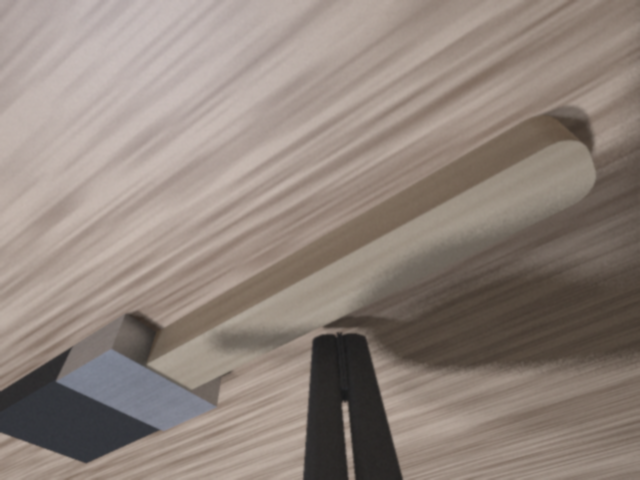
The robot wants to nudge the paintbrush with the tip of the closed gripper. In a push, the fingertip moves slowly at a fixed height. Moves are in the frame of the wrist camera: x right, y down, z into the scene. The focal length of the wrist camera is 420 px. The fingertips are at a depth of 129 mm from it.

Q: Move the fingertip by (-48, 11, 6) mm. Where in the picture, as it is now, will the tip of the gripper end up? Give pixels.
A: (190, 368)

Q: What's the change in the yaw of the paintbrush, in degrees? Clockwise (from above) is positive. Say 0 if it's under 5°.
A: 0
